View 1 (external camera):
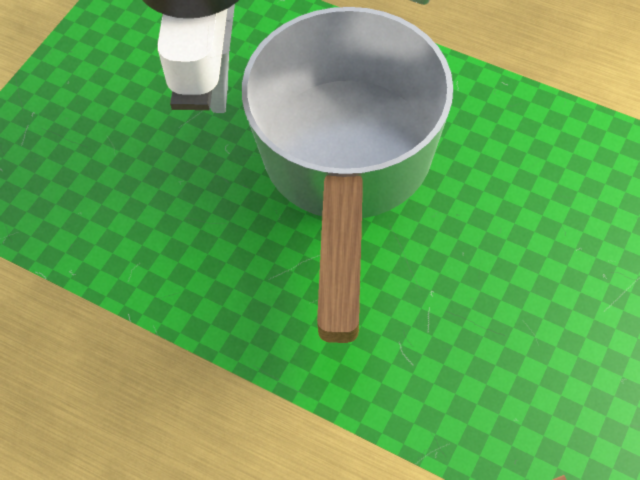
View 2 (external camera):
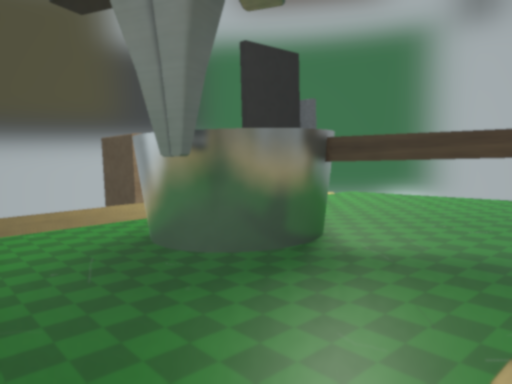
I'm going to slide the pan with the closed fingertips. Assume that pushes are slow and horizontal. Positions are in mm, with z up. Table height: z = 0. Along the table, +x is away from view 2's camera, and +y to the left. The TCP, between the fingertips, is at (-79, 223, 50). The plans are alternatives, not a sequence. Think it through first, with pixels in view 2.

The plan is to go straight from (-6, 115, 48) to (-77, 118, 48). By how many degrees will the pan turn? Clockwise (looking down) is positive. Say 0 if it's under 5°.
Center of mass: (245, 194)
Path: (365, 156) to (401, 156)
Looking along the push, its line passes 79 mm left of the center of mass.
Pushing on the left turns it clockwise.
Answer: 27

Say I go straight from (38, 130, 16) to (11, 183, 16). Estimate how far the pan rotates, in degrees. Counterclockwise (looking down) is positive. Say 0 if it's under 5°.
Center of mass: (245, 194)
Path: (329, 198) to (260, 204)
Looking along the push, its line passes 10 mm right of the center of mass.
Pushing on the right turns it counterclockwise.
Answer: 17
